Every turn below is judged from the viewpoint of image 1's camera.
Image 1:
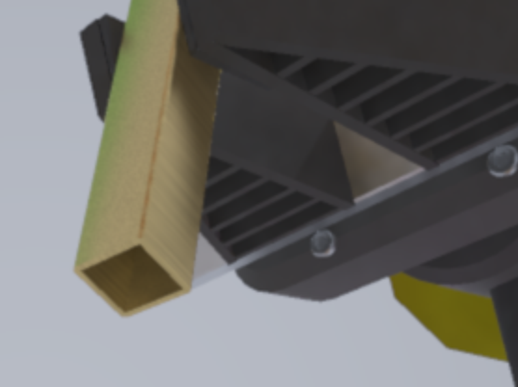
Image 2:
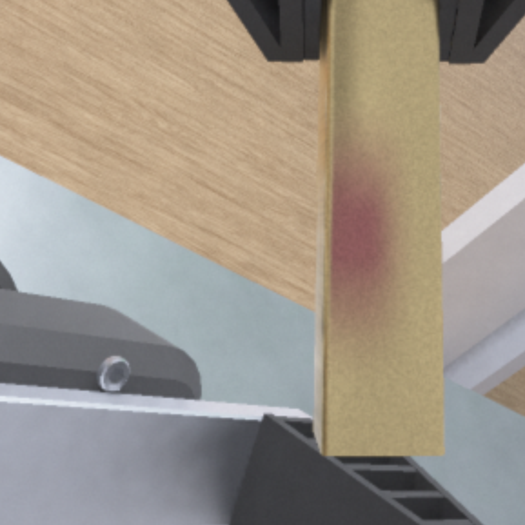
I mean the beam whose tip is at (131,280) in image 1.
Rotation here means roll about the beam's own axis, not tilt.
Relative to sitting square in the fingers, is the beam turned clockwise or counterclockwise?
clockwise
